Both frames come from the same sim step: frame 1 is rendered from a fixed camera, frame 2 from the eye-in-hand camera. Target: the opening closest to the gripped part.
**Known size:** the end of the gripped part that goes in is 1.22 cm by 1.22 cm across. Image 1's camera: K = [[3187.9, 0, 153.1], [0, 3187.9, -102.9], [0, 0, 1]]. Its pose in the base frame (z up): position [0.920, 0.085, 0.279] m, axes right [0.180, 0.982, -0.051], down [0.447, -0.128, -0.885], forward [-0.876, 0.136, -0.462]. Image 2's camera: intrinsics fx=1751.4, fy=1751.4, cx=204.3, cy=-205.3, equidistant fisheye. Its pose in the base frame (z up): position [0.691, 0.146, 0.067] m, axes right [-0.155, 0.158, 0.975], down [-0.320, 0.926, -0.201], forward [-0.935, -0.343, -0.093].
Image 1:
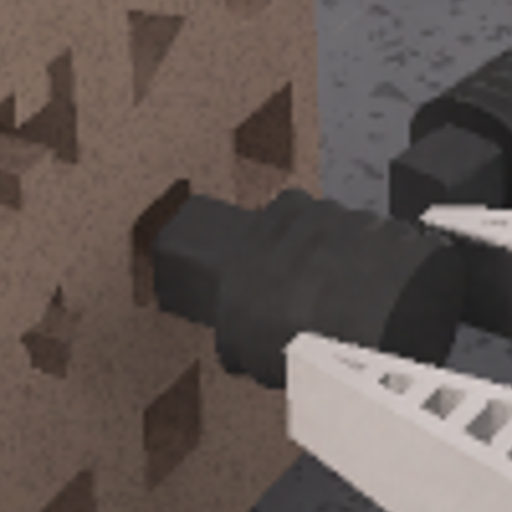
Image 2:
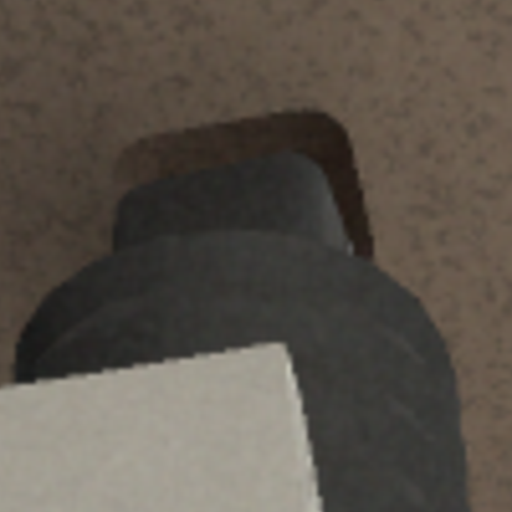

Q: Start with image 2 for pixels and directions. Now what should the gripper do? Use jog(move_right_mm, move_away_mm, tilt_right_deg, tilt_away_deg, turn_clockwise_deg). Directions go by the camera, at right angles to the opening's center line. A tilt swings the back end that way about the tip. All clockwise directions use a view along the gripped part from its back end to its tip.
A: jog(0.4, -0.1, 2, -1, 5)
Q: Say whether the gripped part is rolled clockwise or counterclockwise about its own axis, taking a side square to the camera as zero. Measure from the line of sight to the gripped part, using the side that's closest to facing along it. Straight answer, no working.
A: counterclockwise
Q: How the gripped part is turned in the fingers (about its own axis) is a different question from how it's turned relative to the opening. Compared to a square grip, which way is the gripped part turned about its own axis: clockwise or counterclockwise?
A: counterclockwise
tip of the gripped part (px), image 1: (178, 250)
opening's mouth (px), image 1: (162, 242)
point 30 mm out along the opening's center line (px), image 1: (368, 310)
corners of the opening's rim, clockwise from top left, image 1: (128, 223), (190, 169), (195, 261), (134, 316)
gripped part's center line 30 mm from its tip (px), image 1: (388, 323)
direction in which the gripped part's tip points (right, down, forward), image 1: [-0.84, -0.24, 0.48]
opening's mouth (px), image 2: (246, 213)
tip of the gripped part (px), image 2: (240, 240)
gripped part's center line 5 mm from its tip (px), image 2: (239, 300)
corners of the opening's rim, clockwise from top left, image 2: (101, 144), (341, 99), (382, 277), (159, 316)
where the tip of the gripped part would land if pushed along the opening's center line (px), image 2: (239, 215)
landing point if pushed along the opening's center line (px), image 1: (162, 245)
